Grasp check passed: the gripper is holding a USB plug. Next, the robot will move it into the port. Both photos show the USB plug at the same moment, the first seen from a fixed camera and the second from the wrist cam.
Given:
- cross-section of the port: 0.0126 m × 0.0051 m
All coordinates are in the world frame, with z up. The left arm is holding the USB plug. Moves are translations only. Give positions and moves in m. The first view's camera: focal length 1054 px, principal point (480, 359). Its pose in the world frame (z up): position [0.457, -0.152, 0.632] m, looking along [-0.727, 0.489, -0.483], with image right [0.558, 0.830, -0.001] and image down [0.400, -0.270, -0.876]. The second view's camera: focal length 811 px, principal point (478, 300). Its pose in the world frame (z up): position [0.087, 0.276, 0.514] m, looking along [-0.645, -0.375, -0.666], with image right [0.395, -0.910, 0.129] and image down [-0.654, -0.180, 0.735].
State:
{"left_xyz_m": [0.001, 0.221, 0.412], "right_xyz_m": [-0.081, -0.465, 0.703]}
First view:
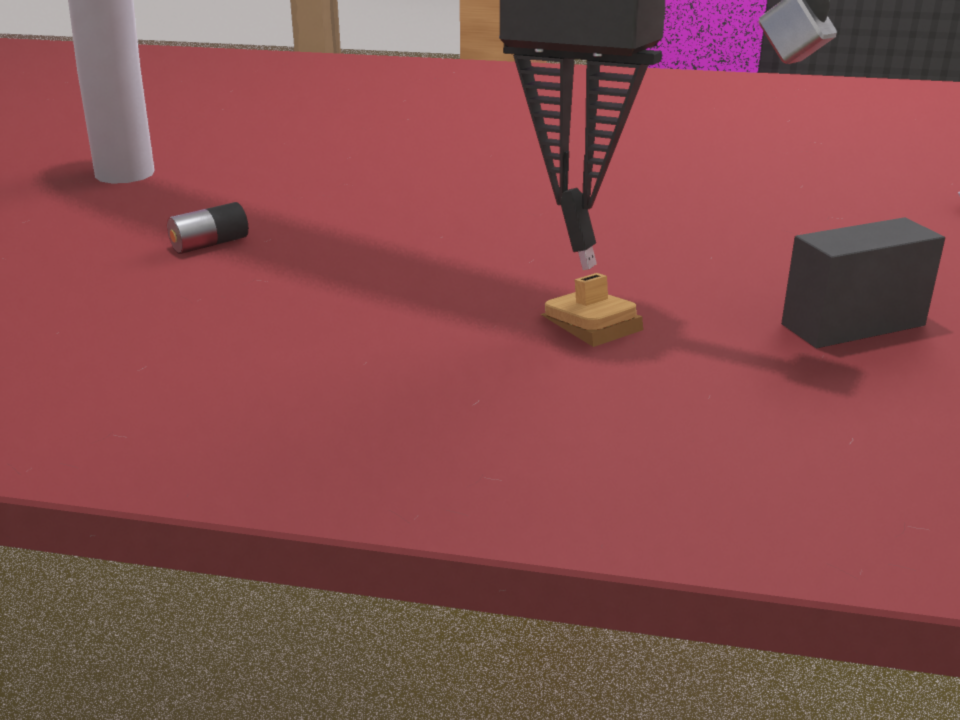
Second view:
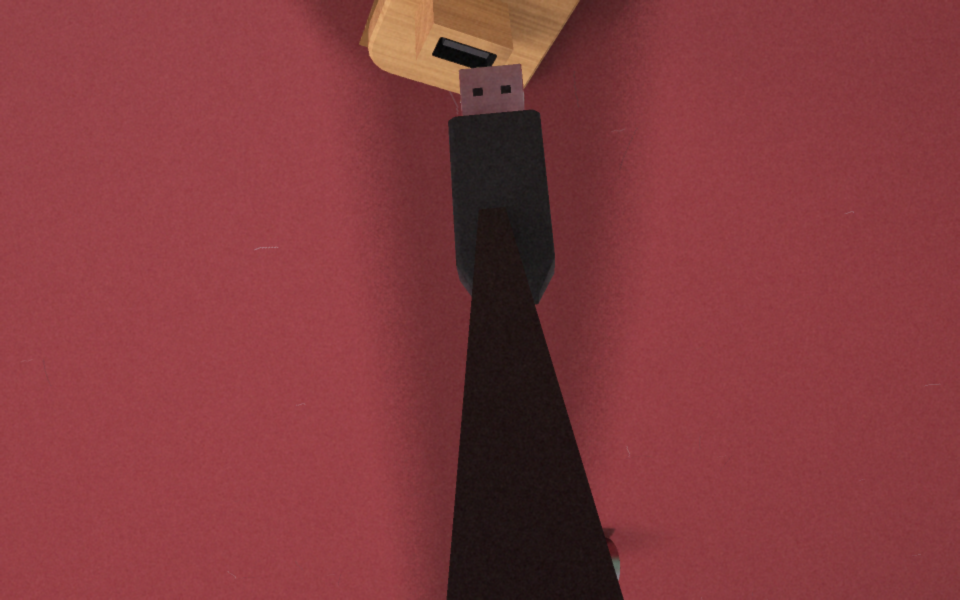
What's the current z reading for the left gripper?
0.412 m
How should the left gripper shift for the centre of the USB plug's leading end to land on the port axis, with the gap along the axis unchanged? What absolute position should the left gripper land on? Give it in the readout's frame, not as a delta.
[-0.003, 0.224, 0.411]
